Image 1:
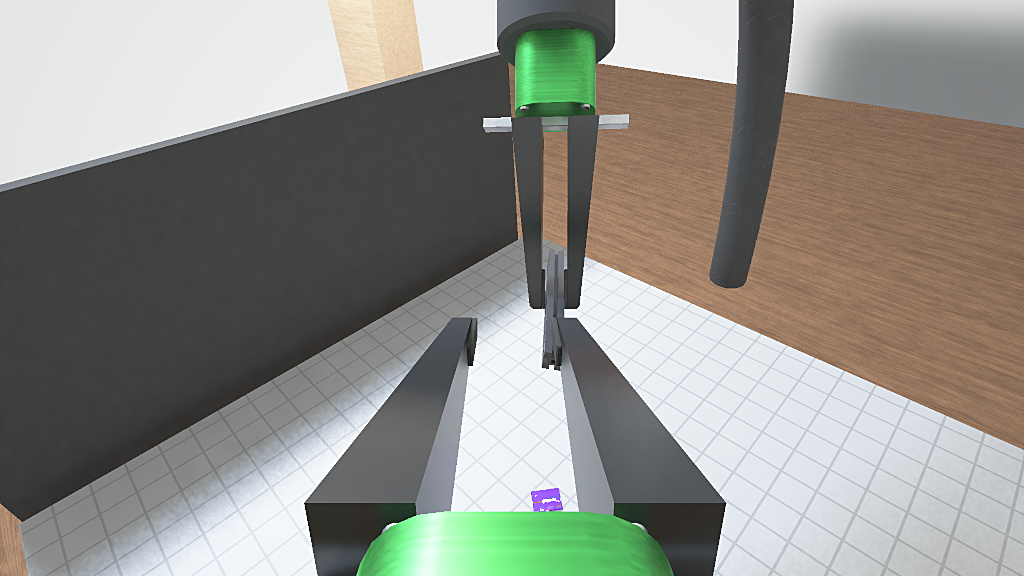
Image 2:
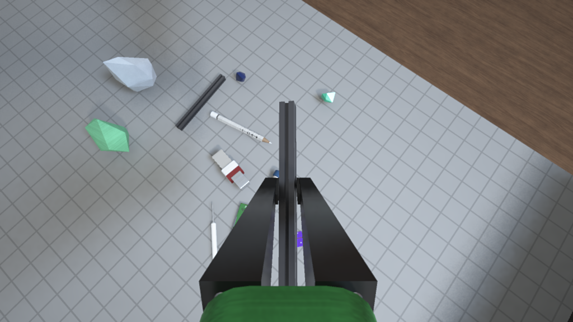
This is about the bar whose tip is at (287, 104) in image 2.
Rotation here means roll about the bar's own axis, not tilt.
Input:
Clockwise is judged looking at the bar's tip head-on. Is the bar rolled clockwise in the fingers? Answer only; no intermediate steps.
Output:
Yes
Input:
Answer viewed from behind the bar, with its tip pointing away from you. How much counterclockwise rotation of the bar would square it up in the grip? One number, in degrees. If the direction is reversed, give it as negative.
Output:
-10
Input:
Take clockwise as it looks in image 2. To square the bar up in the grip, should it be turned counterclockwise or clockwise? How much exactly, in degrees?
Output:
Clockwise, 10°
